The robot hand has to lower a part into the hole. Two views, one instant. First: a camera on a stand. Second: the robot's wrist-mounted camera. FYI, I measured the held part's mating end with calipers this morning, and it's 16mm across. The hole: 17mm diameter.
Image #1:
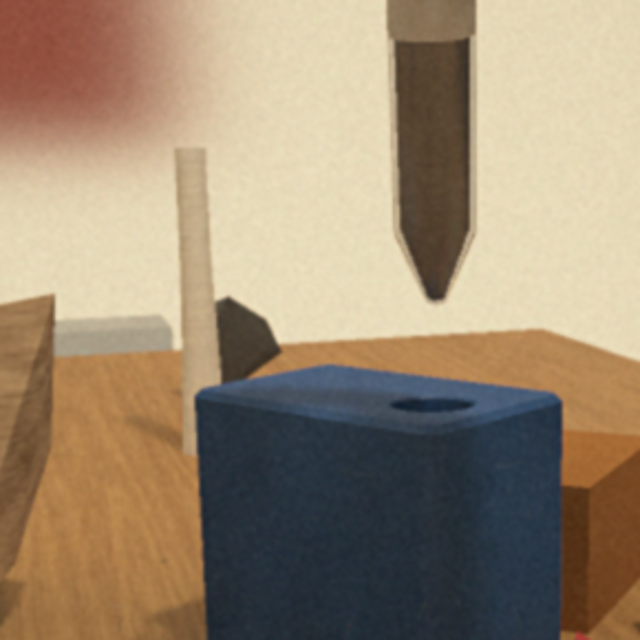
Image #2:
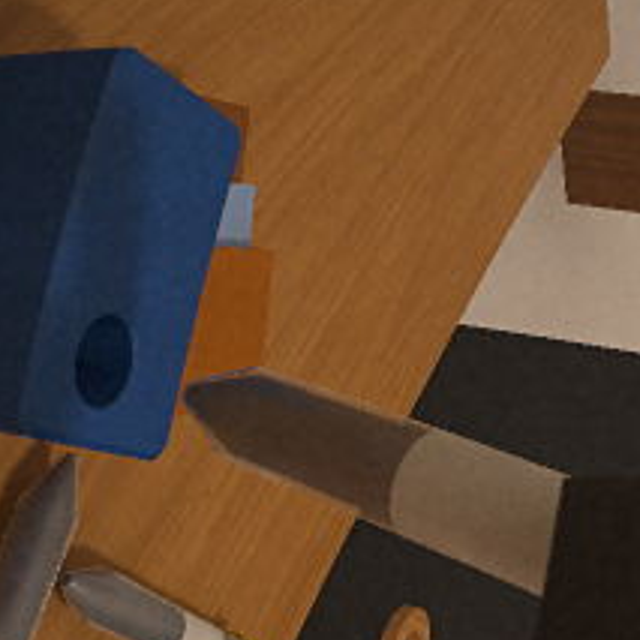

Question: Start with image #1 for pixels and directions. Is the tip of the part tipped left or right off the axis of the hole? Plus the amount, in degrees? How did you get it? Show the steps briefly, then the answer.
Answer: Tip at [436, 301]
50 mm back along its center line: [431, 42]
If it were straight, that would be at [432, 38]
The difference has a component of 1.2 px left
At about 5.41 px/mm, that's 1.2 / 5.41 = 0.2 mm
Its tail end leans asin(0.2 / 50) = 0° that way
=> 0 deg
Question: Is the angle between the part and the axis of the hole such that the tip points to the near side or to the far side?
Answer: Far side
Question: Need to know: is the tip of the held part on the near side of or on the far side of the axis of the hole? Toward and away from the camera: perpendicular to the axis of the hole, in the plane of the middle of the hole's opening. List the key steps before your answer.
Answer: Image #1: tip at [436, 301], hole at [432, 403]
Image #2: tip at [189, 392], hole at [106, 361]
Let g be the gap along the axis, d the offset away from image #1's camera, and s the offset to the right in image #1
s ≈ 1.0 mm
In image #1 it looks 20.2 mm out along the axis: 0.98 g + 0.19 d = 20.2
In image #2 it looks 3.2 mm across the axis (down is positive): -0.55 d + 0.84 s = 3.2
Solving: g = 21.4 mm, d = -4.3 mm
=> Near side
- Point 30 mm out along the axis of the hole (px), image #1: [430, 255]
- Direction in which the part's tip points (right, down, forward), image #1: [0.03, 0.89, 0.45]
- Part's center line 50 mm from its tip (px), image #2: [418, 481]
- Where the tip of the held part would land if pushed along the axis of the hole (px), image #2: [93, 378]
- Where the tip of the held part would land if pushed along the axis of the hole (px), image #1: [437, 407]
